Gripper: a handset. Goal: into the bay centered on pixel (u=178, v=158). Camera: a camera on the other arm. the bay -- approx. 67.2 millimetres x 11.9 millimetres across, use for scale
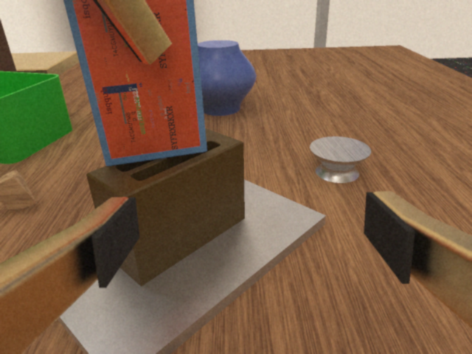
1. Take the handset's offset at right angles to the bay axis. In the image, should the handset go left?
No

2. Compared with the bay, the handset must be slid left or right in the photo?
Right

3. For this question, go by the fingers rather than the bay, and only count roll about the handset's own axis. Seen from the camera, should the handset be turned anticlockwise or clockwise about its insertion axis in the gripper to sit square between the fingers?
Anticlockwise

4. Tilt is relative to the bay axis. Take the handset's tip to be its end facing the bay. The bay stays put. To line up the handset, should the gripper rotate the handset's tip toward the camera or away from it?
Rotate the tip 2° toward the camera.

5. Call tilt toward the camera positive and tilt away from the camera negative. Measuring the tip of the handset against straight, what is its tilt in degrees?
-2°

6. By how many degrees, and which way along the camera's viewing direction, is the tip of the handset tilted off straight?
2° away from the camera

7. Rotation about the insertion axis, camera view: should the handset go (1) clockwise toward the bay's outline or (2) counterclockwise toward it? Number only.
2

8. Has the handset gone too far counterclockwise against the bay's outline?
No

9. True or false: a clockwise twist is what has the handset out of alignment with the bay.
True
